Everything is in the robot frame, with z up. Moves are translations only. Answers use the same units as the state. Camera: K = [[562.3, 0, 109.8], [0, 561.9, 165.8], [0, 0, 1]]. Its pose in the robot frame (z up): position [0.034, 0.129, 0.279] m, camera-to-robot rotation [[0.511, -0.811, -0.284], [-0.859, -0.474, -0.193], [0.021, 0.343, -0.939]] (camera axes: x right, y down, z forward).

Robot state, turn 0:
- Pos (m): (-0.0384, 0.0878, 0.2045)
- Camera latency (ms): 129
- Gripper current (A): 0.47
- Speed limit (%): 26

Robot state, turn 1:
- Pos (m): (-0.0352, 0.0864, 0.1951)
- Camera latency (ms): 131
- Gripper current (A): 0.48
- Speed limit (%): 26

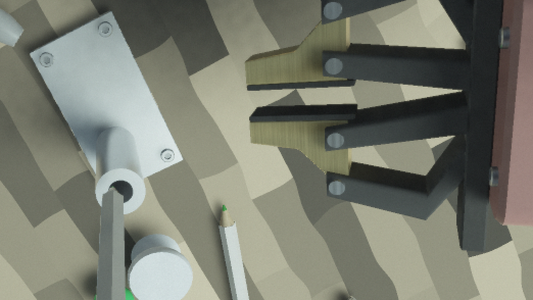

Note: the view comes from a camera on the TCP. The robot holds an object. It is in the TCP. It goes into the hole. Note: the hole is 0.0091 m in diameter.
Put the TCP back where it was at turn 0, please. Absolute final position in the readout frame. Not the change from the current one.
(-0.0384, 0.0878, 0.2045)

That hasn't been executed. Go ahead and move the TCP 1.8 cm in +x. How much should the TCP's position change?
(0.0180, 0.0000, 0.0000)

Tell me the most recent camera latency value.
131 ms
